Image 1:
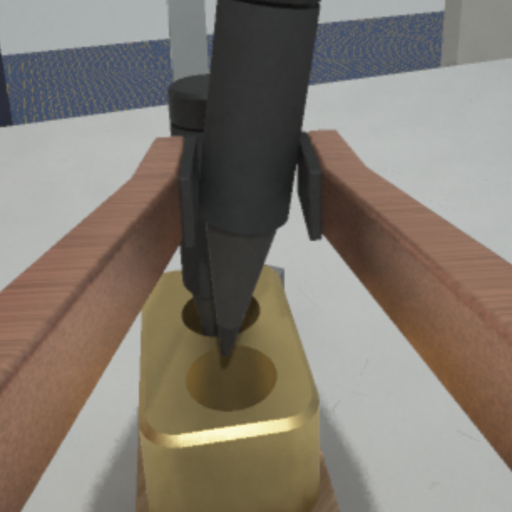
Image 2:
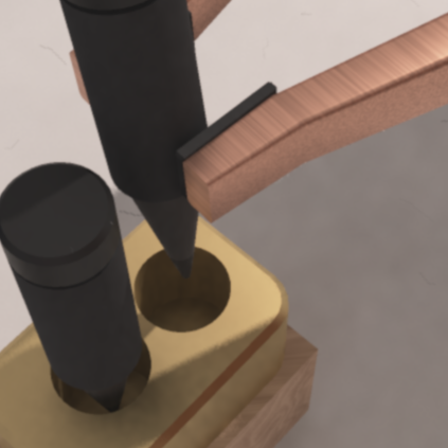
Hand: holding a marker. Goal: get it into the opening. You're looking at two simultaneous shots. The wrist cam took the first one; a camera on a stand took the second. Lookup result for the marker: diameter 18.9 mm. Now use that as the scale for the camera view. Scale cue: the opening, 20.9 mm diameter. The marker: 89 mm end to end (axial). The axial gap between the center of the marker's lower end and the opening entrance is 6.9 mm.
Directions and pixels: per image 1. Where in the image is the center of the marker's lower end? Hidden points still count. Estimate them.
[225, 353]

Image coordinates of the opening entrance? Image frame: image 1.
[231, 376]

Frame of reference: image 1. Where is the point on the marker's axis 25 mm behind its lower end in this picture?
[237, 258]

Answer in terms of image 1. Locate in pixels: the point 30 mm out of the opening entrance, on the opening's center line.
[225, 262]

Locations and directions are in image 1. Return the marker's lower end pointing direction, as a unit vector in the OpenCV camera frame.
[-0.12, 0.93, 0.33]

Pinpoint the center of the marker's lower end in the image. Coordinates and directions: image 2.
[186, 274]

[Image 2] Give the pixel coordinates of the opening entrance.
[182, 287]

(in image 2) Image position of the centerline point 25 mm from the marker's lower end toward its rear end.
[169, 200]

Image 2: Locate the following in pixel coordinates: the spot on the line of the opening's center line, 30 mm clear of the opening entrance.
[174, 216]

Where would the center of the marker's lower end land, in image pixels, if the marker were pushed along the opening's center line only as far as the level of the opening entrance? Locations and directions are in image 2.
[187, 289]

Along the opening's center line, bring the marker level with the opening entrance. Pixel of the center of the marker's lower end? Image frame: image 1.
[226, 378]

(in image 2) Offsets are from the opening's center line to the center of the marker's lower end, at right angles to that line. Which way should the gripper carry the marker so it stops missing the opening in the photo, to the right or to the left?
It should carry it to the left.

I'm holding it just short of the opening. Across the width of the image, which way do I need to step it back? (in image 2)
To the left.

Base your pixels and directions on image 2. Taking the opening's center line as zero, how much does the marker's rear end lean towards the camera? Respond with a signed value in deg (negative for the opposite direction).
-7

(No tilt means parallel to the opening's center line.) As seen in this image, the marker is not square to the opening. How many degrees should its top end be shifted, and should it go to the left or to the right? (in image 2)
4 degrees, to the right

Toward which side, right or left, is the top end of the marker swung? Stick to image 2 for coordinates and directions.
left
